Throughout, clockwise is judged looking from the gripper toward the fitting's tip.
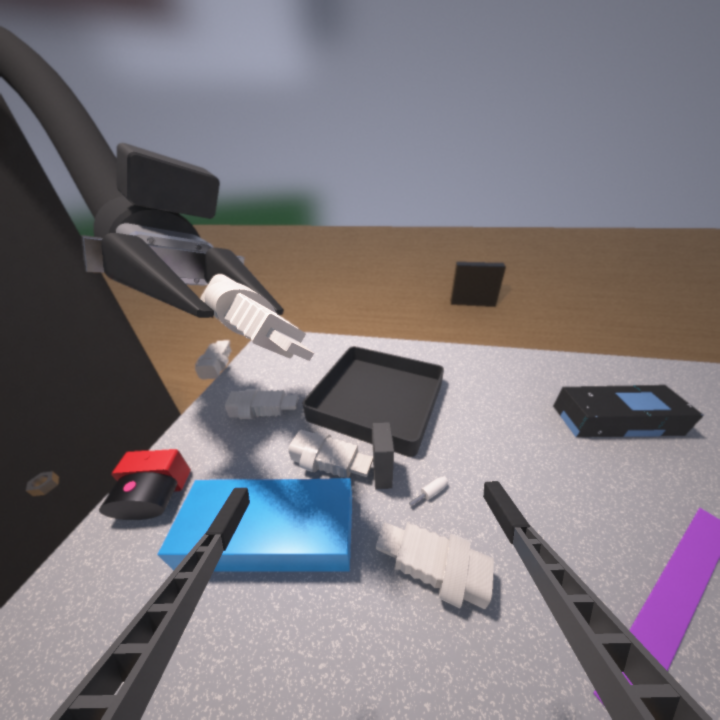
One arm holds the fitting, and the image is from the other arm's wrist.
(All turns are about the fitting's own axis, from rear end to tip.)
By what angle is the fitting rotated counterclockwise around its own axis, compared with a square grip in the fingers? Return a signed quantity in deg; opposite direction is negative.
27
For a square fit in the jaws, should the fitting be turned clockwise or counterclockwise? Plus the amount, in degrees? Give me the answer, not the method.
27° clockwise
